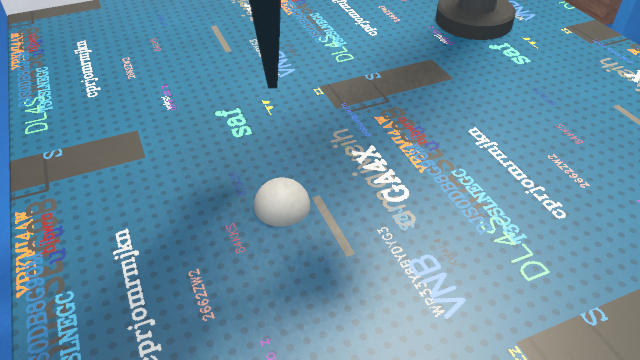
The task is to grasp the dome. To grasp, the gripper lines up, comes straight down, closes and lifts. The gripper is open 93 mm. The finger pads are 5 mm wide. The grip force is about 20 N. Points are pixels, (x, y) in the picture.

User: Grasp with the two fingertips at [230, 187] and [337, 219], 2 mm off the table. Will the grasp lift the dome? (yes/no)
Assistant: yes
